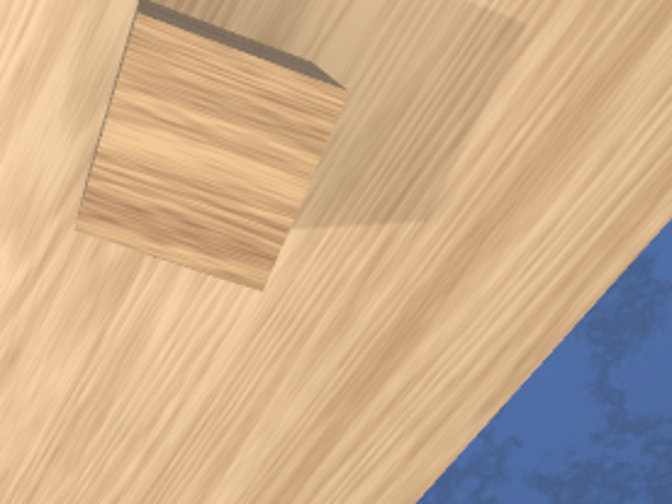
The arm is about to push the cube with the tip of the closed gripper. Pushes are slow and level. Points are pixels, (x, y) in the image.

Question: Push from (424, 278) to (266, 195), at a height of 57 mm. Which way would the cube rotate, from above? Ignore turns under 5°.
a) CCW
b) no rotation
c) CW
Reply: b
